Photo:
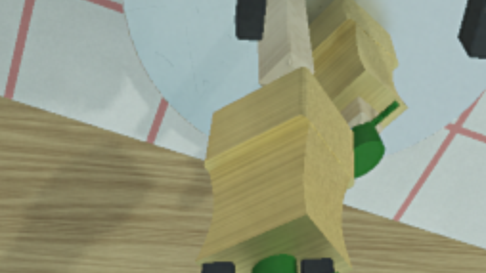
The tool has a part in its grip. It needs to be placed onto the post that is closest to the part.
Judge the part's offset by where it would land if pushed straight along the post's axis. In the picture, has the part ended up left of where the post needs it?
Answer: Yes
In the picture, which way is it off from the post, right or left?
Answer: left
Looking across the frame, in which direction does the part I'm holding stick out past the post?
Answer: To the left.
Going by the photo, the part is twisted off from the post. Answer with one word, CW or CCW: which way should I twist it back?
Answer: CCW
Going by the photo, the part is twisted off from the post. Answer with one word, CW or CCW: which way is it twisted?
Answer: CW
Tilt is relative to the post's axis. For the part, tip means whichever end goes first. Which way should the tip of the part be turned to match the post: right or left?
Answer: Left
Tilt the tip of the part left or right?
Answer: Left
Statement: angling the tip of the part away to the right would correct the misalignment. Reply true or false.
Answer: false
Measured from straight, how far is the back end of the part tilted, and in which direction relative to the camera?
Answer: 4°, away from the camera
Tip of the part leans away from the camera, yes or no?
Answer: No
